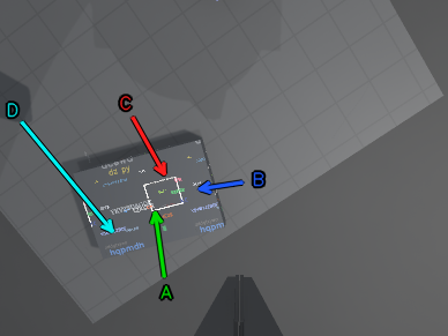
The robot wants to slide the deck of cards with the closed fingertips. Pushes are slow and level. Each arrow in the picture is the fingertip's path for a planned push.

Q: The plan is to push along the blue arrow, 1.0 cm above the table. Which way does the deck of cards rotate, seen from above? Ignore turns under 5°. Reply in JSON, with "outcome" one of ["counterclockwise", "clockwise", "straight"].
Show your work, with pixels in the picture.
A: The push goes from [241, 182] to [200, 188].
In the picture, it goes mostly left.
The center of mass is at [152, 198].
The push's line passes through the center of mass.
Pushing left, through the center of mass, slides it with almost no turn.
Answer: {"outcome": "straight"}
